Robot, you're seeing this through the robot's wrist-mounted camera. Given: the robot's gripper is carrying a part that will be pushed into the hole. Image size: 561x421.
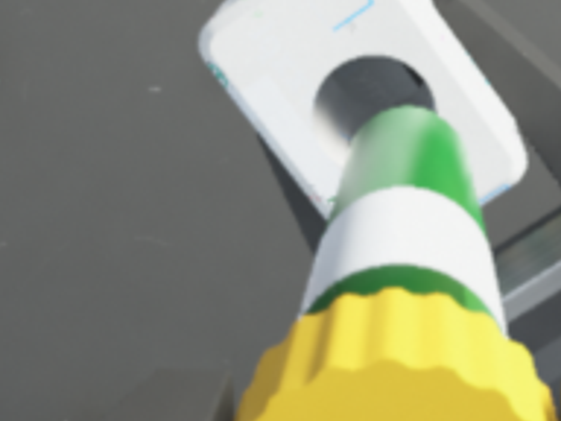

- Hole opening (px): (374, 115)
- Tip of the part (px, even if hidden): (407, 167)
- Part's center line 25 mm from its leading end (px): (406, 211)
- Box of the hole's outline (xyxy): [311, 53, 437, 174]
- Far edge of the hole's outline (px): (372, 174)
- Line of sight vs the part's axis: 13°
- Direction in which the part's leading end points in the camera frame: [0.03, -0.15, 0.99]
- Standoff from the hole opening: 29.5 mm
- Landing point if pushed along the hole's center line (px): (407, 113)

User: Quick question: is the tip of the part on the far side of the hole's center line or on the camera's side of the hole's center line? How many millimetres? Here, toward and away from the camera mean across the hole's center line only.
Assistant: Camera's side, 0.5 mm

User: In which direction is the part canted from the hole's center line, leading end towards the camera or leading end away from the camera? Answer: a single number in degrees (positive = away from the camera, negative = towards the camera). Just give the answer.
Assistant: +6

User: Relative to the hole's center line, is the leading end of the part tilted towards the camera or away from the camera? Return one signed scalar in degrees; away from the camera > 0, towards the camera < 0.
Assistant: +6

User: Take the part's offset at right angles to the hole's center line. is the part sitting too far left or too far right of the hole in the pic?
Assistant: too far right

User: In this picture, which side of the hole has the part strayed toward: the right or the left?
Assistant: It has strayed toward the right.
